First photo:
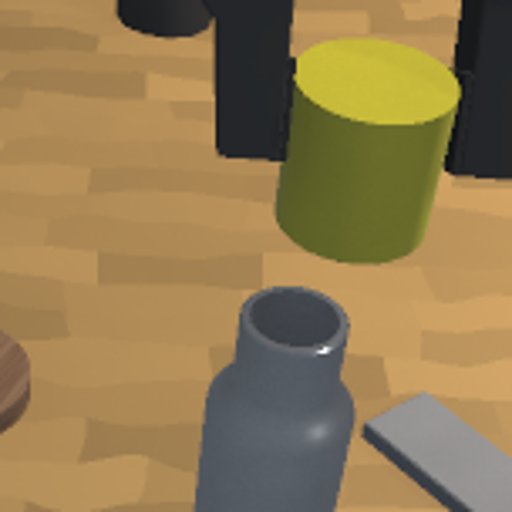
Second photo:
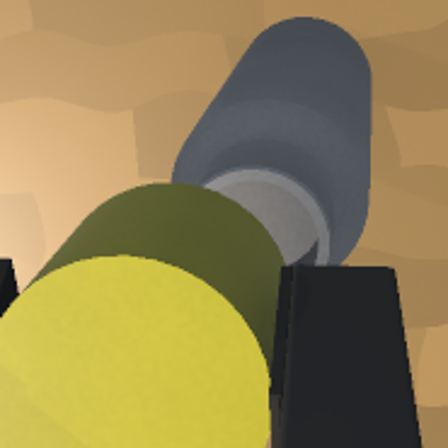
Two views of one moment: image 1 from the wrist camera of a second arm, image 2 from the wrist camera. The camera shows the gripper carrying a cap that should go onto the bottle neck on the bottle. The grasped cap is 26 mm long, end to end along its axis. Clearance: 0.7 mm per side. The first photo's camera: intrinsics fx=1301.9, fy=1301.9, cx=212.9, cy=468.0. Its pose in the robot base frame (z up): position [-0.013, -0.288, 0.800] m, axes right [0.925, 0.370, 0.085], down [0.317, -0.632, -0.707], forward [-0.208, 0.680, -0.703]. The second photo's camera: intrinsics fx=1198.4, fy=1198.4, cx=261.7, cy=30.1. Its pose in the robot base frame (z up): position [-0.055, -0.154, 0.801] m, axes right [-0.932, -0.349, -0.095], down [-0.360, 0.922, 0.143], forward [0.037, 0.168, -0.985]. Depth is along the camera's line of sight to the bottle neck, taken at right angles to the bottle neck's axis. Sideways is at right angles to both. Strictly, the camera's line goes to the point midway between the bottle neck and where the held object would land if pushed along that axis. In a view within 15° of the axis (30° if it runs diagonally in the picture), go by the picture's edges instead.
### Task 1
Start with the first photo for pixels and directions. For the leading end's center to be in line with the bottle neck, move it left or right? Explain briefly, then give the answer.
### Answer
Leading end at [350, 218], bottle neck at [295, 318]
Gap along the axis ≈ 23.2 mm
Pushed straight on, it lands at [330, 325]
Its miss has a component of 36.0 px right
Scale that way ≈ 5.47 px/mm
Offset = 36.0 / 5.47 = 6.6 mm
Answer: left
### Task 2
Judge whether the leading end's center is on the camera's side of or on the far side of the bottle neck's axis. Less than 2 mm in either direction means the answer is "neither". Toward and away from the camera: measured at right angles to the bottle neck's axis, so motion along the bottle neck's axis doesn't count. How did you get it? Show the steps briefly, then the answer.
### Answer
The first photo: leading end at [350, 218], bottle neck at [295, 318]
The second photo: leading end at [173, 297], bottle neck at [253, 243]
Let g be the gap along the axis, d the offset away from the first photo's camera, and s the offset to the right in the first photo
s ≈ 6.6 mm
In the first photo it looks 18.1 mm out along the axis: 0.79 g + 0.61 d - 0.01 s = 18.1
In the second photo it looks 8.3 mm out along the axis: 0.33 g + 0.93 d + 0.15 s = 8.3
Solving: g = 23.3 mm, d = -0.4 mm
Answer: neither
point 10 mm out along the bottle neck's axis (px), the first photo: [302, 273]
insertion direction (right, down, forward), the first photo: [-0.08, 0.71, 0.70]
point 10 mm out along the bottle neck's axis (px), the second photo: [245, 269]
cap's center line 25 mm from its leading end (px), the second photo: [127, 393]
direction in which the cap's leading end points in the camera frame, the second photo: [0.09, -0.12, 0.99]
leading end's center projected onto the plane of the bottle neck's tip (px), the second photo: [203, 232]
